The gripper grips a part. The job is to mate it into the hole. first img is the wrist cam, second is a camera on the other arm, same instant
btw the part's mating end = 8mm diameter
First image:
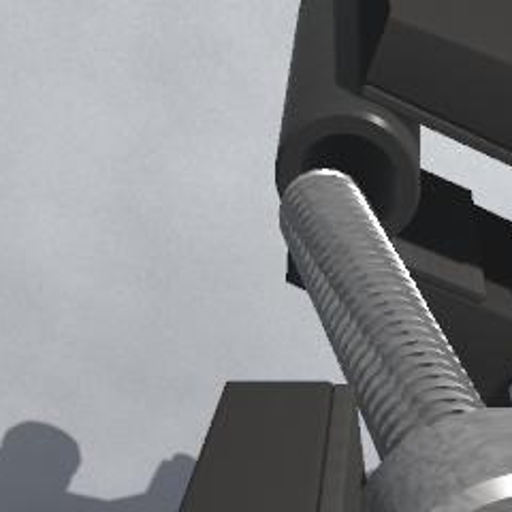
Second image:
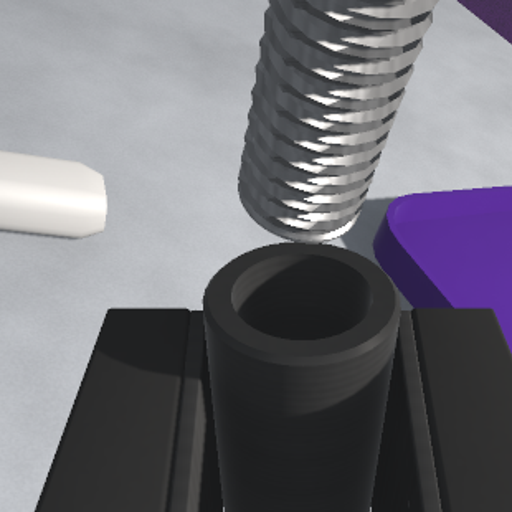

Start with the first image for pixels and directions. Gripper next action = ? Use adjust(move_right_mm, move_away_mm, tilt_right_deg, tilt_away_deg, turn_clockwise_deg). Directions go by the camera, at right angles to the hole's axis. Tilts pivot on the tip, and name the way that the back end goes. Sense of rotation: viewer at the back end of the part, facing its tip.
adjust(2.1, 0.3, -16, 7, 0)
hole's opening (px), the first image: (348, 185)
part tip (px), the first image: (322, 213)
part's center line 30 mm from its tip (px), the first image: (424, 417)
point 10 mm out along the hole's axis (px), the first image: (344, 249)
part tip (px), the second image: (298, 198)
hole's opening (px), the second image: (301, 294)
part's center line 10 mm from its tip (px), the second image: (340, 42)
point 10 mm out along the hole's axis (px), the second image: (305, 144)
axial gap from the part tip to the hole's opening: 6 mm
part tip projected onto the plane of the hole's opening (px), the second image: (297, 275)
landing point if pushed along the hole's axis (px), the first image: (325, 178)

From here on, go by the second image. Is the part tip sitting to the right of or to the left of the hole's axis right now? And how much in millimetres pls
0 mm

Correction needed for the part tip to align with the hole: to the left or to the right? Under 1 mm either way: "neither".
neither

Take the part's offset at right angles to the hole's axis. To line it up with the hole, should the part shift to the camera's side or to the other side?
the camera's side

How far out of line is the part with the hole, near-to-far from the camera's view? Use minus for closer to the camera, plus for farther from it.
+2 mm

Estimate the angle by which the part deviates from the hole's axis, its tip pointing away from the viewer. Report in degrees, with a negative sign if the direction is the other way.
13

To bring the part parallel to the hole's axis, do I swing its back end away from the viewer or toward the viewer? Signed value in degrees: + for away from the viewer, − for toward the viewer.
13
